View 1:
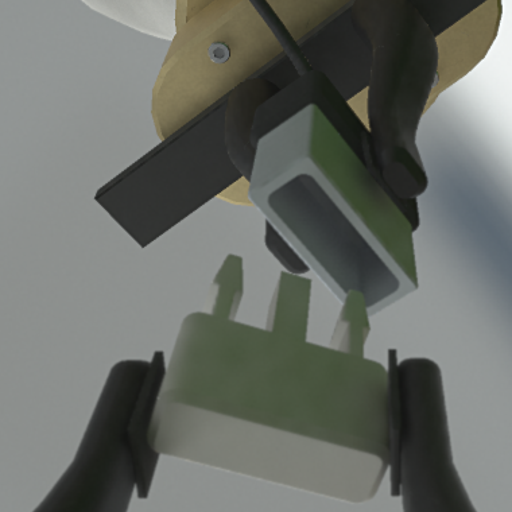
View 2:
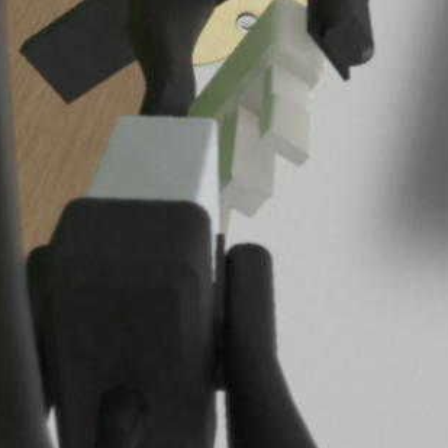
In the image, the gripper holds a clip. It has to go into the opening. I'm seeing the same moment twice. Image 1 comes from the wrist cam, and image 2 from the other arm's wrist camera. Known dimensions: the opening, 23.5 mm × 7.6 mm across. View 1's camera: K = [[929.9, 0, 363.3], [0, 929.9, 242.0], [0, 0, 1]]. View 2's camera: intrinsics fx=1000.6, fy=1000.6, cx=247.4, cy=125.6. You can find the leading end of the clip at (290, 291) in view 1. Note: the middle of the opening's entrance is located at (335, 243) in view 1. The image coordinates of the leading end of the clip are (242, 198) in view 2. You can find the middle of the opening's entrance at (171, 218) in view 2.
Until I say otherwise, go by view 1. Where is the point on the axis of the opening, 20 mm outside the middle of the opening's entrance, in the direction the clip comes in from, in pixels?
(333, 324)
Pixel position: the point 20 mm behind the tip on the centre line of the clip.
(279, 374)
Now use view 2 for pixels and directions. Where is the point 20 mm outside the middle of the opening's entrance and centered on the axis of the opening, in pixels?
(192, 137)
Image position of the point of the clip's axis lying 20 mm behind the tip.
(249, 116)
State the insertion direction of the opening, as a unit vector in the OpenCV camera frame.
[-0.07, 0.46, -0.88]
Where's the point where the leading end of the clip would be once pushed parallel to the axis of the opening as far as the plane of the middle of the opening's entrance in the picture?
(238, 221)
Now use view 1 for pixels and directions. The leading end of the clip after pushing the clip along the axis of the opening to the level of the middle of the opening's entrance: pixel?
(292, 272)
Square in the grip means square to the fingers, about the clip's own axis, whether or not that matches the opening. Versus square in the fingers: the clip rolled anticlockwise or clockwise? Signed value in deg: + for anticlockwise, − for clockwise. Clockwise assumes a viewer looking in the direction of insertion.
-19
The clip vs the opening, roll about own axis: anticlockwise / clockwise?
Anticlockwise
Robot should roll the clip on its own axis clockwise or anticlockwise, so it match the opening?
clockwise
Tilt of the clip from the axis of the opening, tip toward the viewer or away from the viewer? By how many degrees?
3° away
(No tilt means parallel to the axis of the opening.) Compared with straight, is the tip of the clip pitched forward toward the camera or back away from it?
The tip is pitched back away from the camera.
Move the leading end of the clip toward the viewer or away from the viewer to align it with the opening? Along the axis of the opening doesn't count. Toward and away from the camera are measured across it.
Toward
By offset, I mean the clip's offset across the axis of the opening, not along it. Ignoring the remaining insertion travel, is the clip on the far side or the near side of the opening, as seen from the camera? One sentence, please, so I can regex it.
It is on the far side.
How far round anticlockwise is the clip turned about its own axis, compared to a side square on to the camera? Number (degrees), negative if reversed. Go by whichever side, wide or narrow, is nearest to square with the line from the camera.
-10
